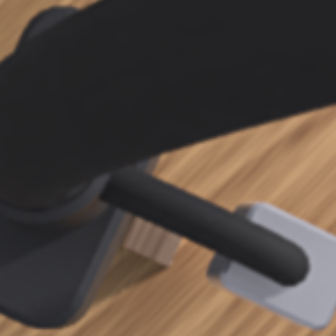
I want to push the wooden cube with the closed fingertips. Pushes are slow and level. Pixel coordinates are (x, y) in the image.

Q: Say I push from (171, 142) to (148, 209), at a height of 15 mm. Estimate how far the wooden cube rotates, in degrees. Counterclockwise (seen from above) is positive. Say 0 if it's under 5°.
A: 24
